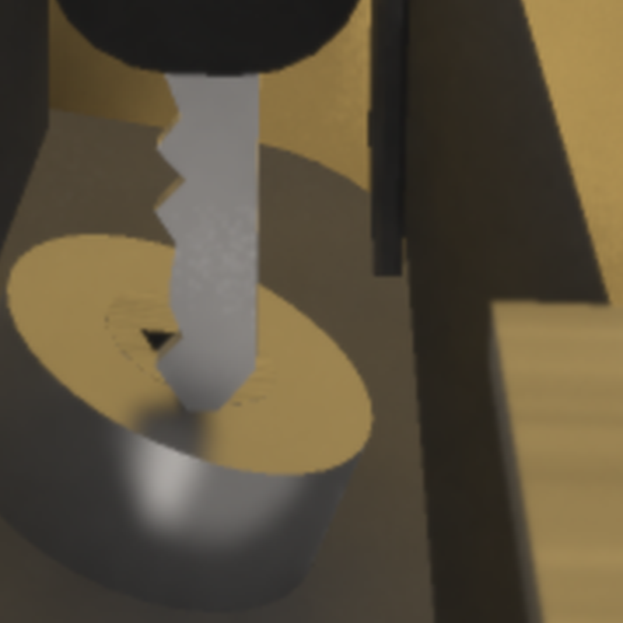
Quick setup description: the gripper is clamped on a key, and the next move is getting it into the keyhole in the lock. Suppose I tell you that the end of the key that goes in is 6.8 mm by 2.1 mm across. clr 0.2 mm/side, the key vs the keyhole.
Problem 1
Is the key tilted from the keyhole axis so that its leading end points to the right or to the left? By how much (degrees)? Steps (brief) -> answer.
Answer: Leading end at [203, 402]
20 mm back along its center line: [206, 114]
If it were straight, that would be at [316, 138]
The difference has a component of 110.9 px to the left
At about 15.58 px/mm, that's 110.9 / 15.58 = 7.1 mm
Its back end leans asin(7.1 / 20) = 21° that way, so its leading end points to the right
Answer: 21° right
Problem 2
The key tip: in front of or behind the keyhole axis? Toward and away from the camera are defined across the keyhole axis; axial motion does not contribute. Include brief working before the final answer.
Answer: Leading end at [203, 402], keyhole at [191, 345]
Gap along the axis ≈ 0.5 mm
Pushed straight in, it lands at [201, 409]
Its miss has a component of 54.0 px toward the viewer
Scale that way ≈ 7.25 px/mm
Offset = 54.0 / 7.25 = 7.4 mm
Answer: in front
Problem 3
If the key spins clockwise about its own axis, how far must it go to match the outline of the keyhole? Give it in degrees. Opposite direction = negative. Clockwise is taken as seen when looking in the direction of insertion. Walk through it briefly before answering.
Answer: Across its leading end, its midline runs from [188, 402] to [219, 403]
Matched to the keyhole, that would run from [189, 406] to [217, 399]
So it's rolled about 28° clockwise
Answer: -28
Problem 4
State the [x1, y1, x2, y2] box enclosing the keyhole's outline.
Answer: [139, 329, 242, 361]
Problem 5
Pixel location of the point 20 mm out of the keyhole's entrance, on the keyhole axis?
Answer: [297, 94]
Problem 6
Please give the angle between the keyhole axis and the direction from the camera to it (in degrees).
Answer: 63
